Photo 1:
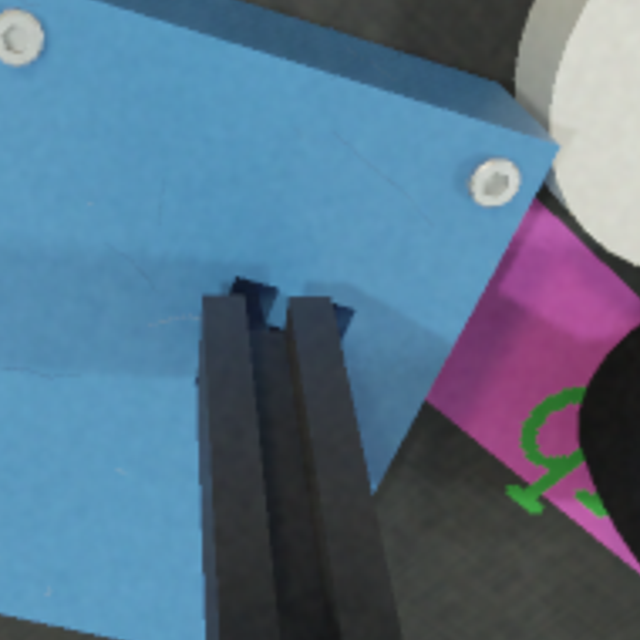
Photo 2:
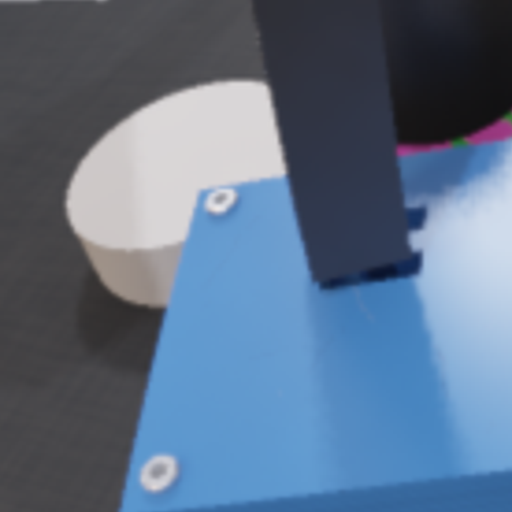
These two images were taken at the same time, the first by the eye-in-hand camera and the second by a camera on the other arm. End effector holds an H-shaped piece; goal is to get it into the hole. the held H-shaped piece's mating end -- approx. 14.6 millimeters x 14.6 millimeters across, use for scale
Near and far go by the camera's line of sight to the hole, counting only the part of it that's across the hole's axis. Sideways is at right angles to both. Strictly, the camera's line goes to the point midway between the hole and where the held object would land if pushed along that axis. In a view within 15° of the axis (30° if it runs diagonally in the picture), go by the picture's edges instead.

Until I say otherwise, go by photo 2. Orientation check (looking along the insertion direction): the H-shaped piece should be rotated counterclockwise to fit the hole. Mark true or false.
False
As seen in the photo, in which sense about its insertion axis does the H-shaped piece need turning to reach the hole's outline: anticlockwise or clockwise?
clockwise
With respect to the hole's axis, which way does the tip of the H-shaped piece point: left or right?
Left
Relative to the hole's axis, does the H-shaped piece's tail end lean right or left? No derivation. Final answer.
Right
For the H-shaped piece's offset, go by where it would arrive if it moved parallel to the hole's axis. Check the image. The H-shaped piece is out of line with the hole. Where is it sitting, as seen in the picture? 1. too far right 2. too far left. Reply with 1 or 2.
2
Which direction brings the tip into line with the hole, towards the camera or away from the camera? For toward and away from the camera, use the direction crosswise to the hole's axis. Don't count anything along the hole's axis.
Away
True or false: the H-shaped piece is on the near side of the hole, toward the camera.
True
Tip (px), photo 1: [260, 347]
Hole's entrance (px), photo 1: [272, 348]
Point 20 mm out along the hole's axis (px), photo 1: [294, 436]
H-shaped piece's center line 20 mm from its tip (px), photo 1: [273, 456]
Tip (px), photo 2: [352, 239]
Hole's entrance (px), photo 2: [373, 247]
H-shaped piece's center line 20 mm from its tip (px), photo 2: [332, 127]
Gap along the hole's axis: 4 mm
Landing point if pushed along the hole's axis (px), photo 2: [360, 261]
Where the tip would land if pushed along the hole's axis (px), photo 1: [257, 330]
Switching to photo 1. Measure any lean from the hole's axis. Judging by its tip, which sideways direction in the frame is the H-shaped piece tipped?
Right
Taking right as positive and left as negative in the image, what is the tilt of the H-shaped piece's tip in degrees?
3°
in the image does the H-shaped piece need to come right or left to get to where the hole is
right
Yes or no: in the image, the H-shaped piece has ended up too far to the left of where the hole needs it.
Yes
